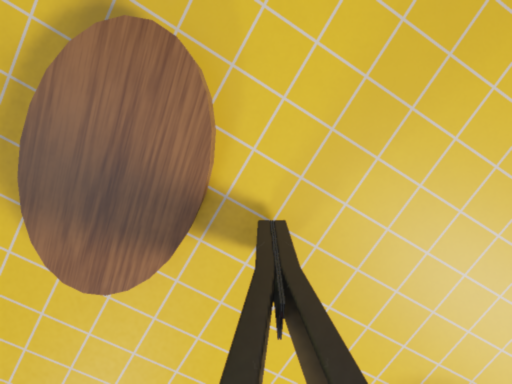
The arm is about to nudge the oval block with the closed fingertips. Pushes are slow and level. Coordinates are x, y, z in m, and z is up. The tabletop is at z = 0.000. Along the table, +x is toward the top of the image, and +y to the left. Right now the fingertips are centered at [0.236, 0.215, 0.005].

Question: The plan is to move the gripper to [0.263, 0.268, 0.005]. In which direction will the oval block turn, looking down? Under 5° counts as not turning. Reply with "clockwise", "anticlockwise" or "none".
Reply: none

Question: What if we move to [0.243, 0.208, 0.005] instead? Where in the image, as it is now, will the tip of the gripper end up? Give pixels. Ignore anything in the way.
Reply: [285, 224]

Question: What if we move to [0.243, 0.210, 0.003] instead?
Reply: [280, 223]
